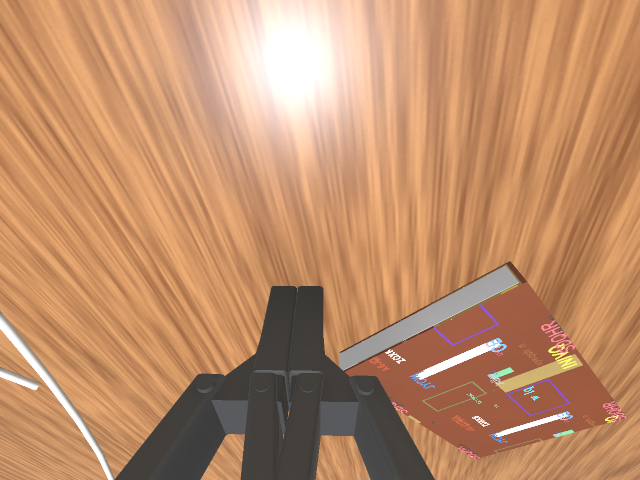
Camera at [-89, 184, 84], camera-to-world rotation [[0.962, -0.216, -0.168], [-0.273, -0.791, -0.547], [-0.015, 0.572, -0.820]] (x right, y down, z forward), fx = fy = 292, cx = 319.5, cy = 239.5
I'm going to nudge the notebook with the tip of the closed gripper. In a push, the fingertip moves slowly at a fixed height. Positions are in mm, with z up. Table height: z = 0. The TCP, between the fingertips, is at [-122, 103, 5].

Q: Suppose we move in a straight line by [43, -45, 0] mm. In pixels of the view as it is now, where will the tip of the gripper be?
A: [419, 355]

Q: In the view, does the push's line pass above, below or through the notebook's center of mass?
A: Through it

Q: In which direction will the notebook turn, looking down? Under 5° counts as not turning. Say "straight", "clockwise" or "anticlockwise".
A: straight
